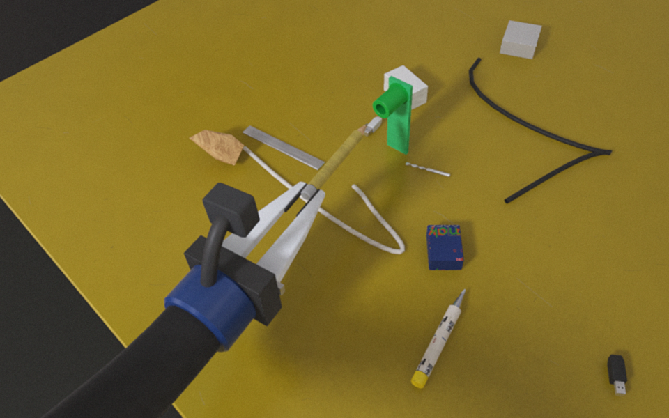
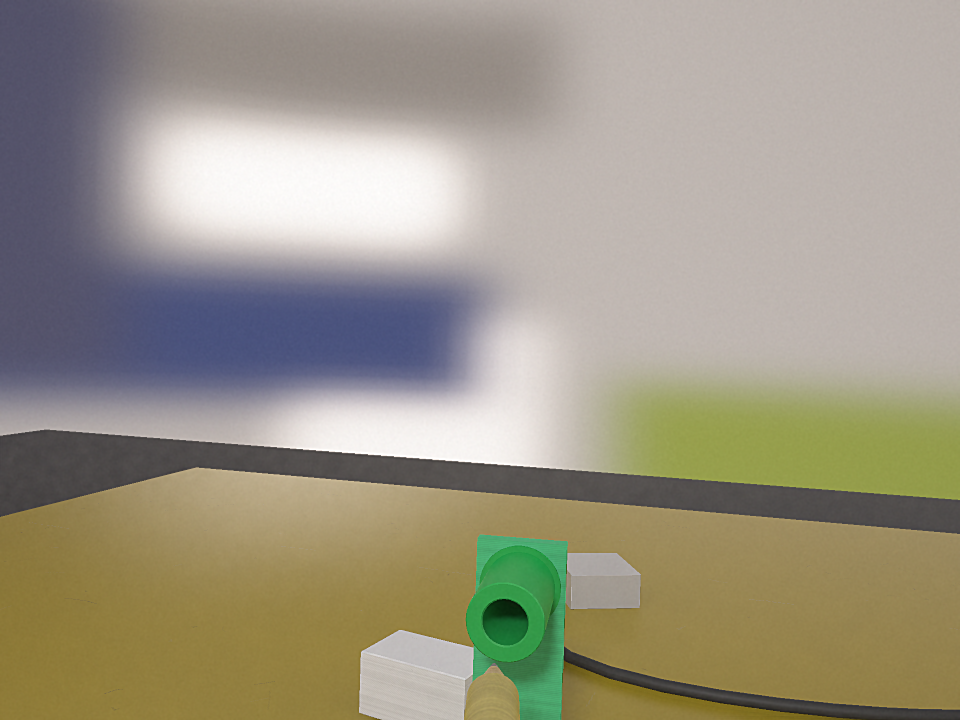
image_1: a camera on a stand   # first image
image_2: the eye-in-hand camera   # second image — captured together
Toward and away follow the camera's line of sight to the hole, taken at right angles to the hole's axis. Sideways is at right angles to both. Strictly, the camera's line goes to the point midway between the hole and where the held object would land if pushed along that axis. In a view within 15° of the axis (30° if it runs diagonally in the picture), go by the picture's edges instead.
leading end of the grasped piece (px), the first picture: (367, 123)
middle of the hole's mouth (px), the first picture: (380, 109)
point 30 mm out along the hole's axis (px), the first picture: (364, 123)
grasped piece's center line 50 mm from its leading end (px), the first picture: (345, 149)
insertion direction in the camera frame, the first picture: [0.64, -0.62, 0.45]
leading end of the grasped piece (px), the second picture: (494, 665)
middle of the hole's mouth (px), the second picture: (505, 622)
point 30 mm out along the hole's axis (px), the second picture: (488, 662)
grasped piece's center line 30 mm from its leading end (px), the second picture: (492, 714)
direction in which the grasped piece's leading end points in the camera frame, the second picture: [0.03, 0.01, 1.00]
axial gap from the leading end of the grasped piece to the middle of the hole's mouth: 0.0267 m
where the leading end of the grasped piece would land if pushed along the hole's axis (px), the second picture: (507, 630)
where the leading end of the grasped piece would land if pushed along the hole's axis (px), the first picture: (381, 111)
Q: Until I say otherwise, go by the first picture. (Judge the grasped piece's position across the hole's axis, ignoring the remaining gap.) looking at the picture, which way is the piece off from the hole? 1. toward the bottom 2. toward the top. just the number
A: 1
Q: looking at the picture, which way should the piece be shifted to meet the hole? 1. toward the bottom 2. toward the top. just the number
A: 2
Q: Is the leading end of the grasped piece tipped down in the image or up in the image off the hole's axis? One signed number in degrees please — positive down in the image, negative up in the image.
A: -5.8
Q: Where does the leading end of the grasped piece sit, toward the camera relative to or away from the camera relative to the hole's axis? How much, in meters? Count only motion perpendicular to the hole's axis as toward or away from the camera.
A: away, 0.0013 m
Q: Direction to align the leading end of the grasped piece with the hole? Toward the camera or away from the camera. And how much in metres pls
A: toward, 0.0013 m
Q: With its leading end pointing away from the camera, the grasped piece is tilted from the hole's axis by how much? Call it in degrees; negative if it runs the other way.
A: 6.2
